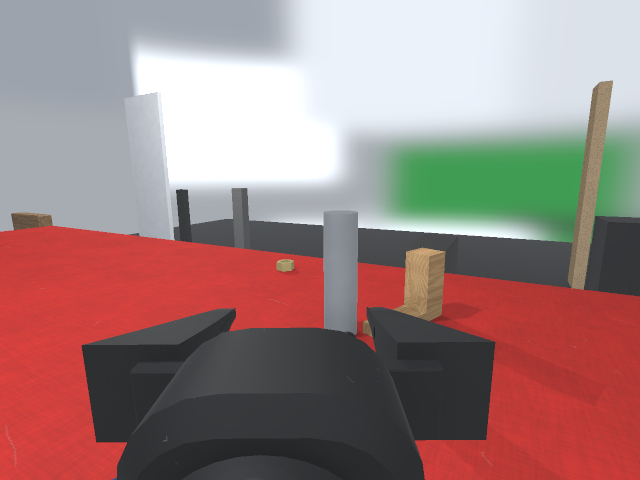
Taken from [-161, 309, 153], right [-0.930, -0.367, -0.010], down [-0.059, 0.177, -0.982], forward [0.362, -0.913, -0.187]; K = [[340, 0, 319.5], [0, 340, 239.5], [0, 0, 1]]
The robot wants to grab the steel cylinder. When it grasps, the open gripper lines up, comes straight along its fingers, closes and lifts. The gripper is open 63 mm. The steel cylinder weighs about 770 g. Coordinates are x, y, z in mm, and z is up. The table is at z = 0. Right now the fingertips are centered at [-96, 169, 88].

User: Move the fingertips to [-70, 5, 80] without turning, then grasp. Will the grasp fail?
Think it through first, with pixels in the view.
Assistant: Open fingertips: [315, 253] and [381, 252]
Their height above the table: 80 mm
Way in: clear.
The fingers overlap it by 16 mm from their tips.
Width at the pads: 32 mm
Once gripped, the pads press on it about 5° from head-on.
Weight: about 770 g
Center of mass: [340, 273]
The pads can hold that.
Answer: No.

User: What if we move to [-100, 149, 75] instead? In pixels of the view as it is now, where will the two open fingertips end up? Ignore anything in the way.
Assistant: [266, 322] and [383, 321]

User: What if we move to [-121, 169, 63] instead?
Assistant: [284, 370] and [419, 369]
